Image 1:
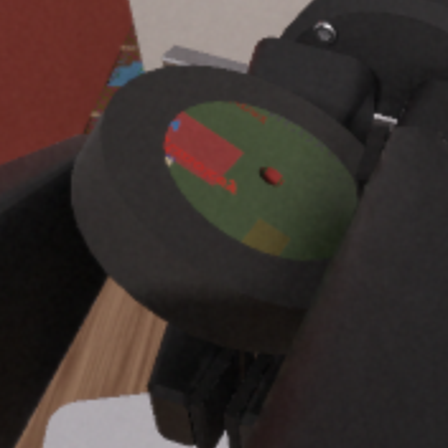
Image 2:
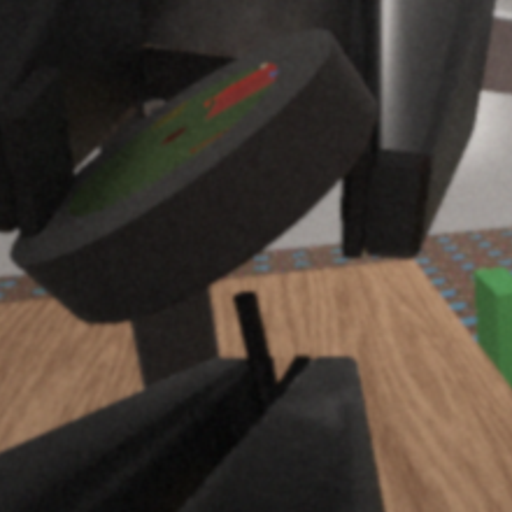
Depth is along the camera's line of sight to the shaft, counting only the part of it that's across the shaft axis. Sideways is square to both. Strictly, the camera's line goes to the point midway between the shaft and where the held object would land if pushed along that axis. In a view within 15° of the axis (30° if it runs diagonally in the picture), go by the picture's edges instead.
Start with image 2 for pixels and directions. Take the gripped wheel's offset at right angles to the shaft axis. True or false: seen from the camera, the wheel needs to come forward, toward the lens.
True
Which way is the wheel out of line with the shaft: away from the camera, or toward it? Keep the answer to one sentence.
It is out of line away from the camera.
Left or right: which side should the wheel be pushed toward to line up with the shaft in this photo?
left
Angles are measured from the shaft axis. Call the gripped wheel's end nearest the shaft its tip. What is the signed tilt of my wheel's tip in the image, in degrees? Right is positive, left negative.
27°
